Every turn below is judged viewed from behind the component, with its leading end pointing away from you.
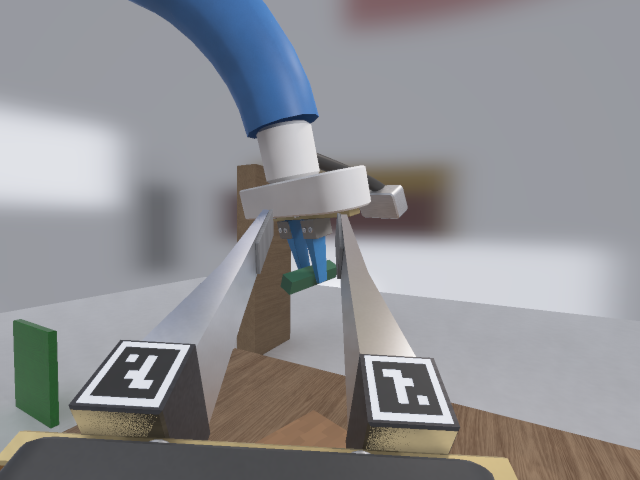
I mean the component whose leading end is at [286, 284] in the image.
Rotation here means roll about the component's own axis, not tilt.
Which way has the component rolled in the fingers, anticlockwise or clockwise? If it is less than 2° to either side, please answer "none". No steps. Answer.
Anticlockwise
